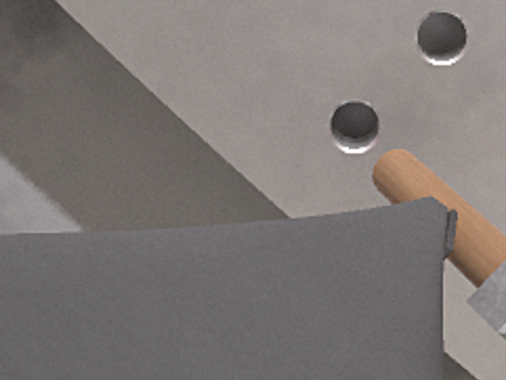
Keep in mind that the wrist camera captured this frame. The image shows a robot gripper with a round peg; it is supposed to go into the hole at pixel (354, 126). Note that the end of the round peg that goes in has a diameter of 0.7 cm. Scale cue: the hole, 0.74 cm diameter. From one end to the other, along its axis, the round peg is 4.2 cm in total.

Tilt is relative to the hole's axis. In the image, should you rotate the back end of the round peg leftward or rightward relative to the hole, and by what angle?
Leftward, 23°
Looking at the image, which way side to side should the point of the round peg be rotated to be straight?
Right
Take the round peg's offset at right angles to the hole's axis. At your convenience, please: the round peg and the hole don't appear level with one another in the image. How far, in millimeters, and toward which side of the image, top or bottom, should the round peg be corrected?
Toward the top, 4.0 mm
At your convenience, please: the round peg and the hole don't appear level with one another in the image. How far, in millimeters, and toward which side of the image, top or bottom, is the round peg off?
Toward the bottom, 4.0 mm
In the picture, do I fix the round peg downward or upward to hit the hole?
Fix it upward in the picture.
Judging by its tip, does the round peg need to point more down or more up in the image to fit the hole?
down
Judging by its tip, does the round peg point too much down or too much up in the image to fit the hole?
up
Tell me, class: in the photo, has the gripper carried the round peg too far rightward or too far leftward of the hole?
It has carried it too far rightward.
